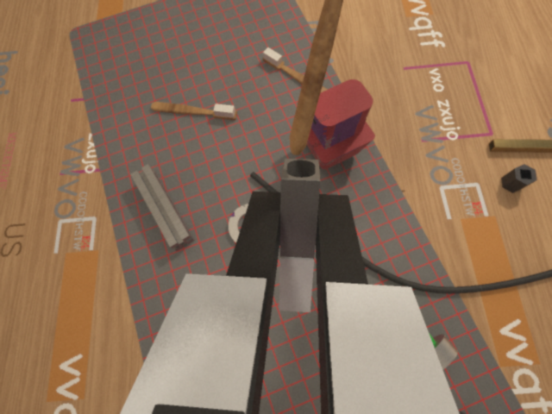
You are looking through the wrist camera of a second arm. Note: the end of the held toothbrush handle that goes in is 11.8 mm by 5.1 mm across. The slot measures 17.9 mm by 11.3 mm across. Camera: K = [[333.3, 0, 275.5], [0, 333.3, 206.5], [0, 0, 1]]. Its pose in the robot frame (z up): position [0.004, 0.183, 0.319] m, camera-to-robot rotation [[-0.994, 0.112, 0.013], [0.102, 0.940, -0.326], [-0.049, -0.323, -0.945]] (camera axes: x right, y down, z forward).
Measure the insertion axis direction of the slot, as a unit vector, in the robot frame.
[0.11, 0.66, -0.74]

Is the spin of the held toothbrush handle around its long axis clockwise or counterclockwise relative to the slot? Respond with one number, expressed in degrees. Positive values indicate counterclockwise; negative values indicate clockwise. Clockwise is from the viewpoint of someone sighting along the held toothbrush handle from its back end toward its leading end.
11

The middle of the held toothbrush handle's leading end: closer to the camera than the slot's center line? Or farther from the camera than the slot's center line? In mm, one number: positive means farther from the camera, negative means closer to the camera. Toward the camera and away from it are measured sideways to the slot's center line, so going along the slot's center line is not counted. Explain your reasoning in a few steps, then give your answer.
Leading end at [294, 151], slot at [301, 168]
Gap along the axis ≈ 8.3 mm
Pushed straight in, it lands at [294, 172]
Its miss has a component of 4.0 px closer to the camera
Scale that way ≈ 0.99 px/mm
Offset = 4.0 / 0.99 = 4.0 mm
Final answer: -4.0

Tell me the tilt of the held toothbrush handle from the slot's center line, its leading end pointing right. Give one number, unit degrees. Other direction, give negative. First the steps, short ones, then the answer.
Leading end at [294, 151]
30 mm back along its center line: [316, 67]
If it were straight, that would be at [297, 65]
The difference has a component of 18.9 px right
At about 3.04 px/mm, that's 18.9 / 3.04 = 6.2 mm
Its back end leans asin(6.2 / 30) = 12° that way, so its leading end points left
Final answer: -12

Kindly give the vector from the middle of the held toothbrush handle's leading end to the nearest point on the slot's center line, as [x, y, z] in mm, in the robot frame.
[-3.1, -2.5, -2.7]

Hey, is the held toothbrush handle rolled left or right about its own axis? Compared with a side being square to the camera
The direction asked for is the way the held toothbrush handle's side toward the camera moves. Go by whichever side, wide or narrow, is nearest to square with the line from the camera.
right

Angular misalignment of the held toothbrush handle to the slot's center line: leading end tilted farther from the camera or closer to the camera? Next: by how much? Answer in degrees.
0°
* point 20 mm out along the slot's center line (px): [303, 117]
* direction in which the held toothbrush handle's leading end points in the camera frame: [-0.21, 0.84, 0.49]
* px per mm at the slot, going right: 2.5
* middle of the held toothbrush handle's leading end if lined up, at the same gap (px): [301, 148]
